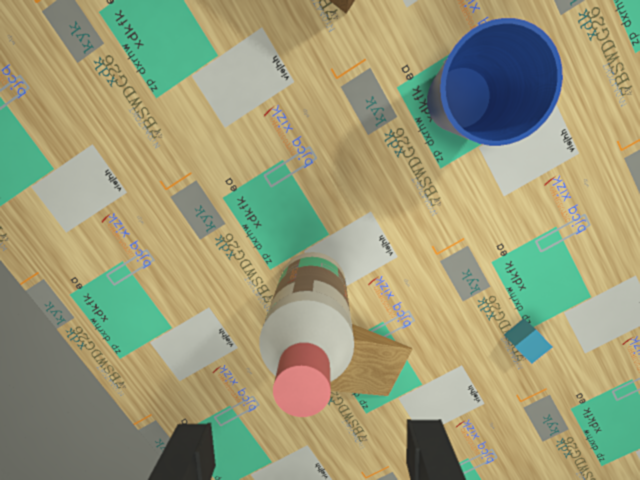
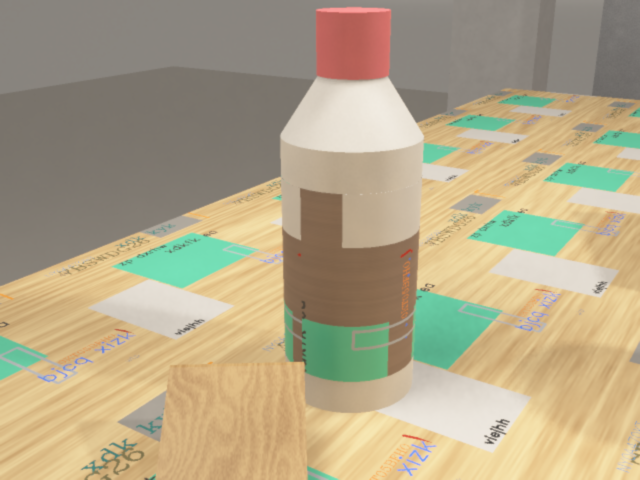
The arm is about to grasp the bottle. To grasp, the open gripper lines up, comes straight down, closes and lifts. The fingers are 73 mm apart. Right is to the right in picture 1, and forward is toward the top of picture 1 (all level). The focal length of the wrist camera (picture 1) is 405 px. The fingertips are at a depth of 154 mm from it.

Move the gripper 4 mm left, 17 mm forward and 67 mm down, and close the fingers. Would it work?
No

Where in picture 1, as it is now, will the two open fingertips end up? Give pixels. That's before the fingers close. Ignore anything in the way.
(238, 325) and (375, 322)

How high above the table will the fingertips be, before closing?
133 mm
